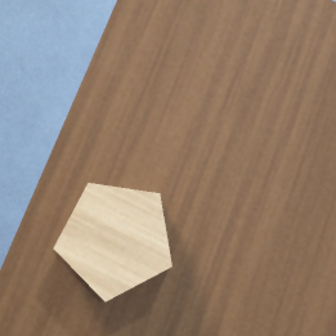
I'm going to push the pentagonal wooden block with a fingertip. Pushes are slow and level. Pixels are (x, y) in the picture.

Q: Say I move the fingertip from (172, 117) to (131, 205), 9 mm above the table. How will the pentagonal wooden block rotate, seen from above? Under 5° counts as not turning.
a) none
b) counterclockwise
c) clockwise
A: a
